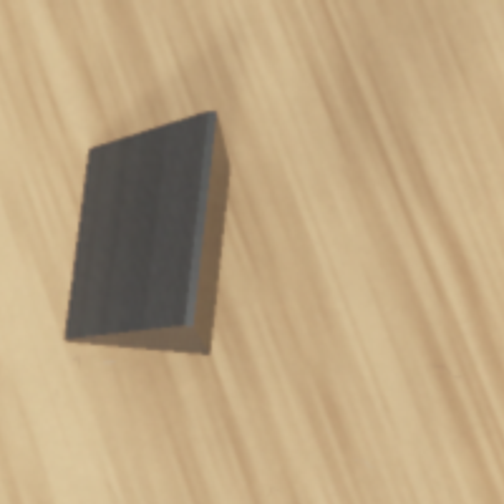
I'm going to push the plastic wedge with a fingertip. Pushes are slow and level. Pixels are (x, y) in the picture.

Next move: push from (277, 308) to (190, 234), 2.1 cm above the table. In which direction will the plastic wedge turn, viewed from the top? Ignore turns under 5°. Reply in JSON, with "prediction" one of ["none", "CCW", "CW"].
{"prediction": "none"}
